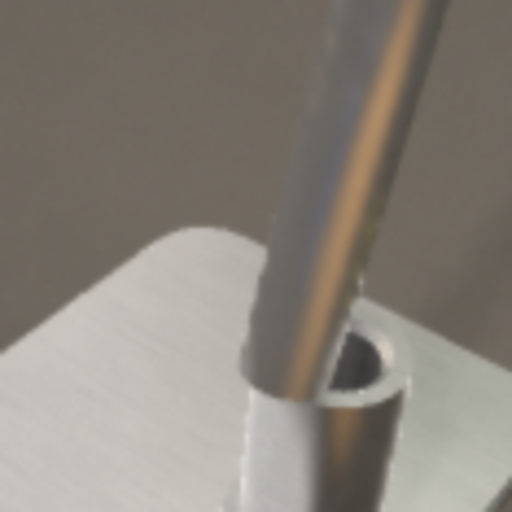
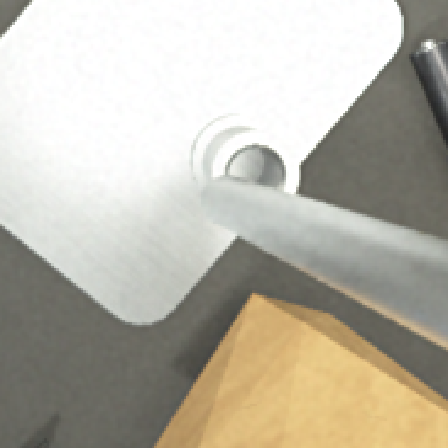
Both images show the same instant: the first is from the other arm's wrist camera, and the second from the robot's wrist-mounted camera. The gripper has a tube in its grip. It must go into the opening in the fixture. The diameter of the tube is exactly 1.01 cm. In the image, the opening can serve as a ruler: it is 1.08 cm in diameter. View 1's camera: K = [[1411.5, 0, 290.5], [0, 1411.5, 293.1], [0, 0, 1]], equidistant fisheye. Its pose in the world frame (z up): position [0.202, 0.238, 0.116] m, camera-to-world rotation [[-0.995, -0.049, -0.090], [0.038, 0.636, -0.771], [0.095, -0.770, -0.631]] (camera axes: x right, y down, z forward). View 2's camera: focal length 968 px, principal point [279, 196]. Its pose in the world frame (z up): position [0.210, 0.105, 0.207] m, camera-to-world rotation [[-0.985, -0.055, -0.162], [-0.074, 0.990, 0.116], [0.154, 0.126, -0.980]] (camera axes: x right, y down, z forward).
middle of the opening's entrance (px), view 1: [335, 351]
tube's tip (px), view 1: [284, 369]
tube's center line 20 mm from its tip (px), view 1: [329, 214]
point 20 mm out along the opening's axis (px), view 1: [358, 203]
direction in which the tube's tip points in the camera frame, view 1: [-0.22, 0.78, 0.58]
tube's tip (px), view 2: [225, 200]
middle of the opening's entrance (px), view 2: [255, 175]
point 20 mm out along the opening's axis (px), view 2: [270, 187]
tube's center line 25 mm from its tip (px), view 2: [258, 213]
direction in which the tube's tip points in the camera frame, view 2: [-0.28, -0.09, 0.96]
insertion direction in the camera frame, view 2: [-0.15, -0.13, 0.98]
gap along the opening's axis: 2 mm
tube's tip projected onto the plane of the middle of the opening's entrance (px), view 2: [224, 199]
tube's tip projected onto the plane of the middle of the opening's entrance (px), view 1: [283, 381]

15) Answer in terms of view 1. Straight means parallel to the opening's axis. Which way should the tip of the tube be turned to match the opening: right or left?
Right

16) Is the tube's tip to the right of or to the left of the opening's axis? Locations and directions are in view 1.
left

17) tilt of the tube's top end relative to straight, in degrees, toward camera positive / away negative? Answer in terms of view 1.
-3°

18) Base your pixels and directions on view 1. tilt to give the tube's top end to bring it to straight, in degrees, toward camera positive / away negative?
+3°

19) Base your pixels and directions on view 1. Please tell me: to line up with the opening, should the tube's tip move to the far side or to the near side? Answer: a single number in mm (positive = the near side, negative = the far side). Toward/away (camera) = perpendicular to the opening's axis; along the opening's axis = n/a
-6

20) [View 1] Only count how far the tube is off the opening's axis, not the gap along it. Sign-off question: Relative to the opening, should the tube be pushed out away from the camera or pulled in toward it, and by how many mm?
Out away from the camera, 6 mm

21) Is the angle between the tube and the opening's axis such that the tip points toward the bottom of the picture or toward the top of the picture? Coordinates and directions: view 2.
down

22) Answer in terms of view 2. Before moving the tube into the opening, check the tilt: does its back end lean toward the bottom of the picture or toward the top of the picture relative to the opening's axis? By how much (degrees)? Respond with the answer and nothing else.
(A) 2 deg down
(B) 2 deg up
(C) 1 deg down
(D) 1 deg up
B

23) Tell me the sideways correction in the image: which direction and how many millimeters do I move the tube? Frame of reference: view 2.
Right, 6 mm

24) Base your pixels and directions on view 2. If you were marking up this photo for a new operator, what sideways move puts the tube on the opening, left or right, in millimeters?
Right, 6 mm
